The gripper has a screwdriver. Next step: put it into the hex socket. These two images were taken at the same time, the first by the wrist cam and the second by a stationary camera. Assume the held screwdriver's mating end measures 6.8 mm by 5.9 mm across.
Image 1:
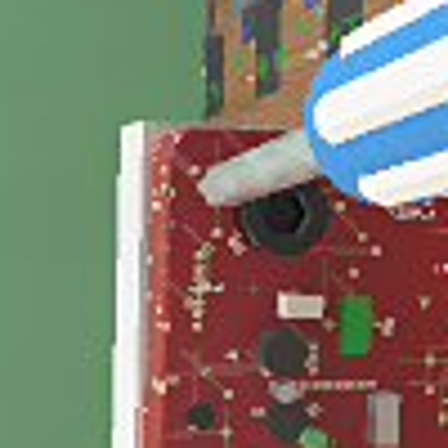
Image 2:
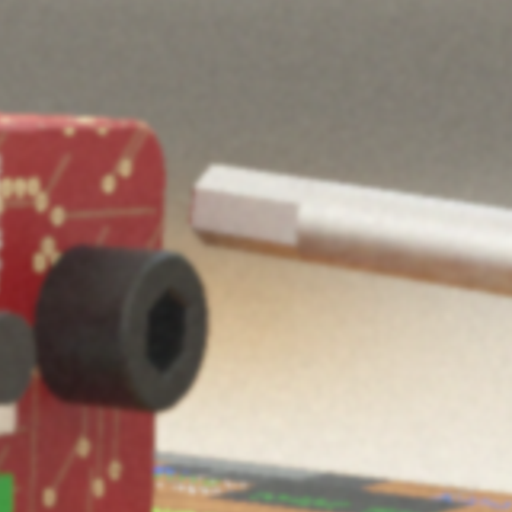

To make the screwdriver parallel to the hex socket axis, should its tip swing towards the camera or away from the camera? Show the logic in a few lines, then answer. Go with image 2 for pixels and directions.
If it were straight, the screwdriver would be seen about 59° from end-on
It's seen about 65° from end-on
Its rear end leans 65 - 59 = 6° away from the camera, so its tip points towards the camera
Answer: Away
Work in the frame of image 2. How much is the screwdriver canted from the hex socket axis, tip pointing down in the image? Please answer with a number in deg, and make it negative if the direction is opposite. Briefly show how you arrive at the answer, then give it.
Tip at (203, 204)
20 mm back along its center line: (427, 241)
If it were straight, that would be at (418, 218)
The difference has a component of 21.0 px down in the image
At about 12.53 px/mm, that's 21.0 / 12.53 = 1.7 mm
Its rear end leans asin(1.7 / 20) = 5° that way, so its tip points up in the image
Answer: -5
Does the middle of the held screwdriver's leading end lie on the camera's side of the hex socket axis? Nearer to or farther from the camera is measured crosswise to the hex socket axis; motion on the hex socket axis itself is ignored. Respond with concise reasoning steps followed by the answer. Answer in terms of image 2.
Tip at (203, 204), hex socket at (168, 332)
Gap along the axis ≈ 0.6 mm
Pushed straight in, it lands at (198, 204)
Its miss has a component of 18.1 px away from the camera
Scale that way ≈ 6.3 px/mm
Offset = 18.1 / 6.3 = 2.9 mm
Answer: No
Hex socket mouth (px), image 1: (286, 213)
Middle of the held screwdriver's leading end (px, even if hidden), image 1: (219, 187)
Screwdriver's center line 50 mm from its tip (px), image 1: (322, 147)
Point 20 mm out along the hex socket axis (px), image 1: (314, 216)
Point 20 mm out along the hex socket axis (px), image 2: (382, 353)
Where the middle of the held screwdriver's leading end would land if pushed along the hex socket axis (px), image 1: (219, 187)
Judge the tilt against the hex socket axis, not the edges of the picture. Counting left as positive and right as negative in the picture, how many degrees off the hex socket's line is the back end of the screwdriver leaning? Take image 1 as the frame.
-6°
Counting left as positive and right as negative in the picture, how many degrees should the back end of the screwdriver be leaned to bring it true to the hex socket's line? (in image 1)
6°
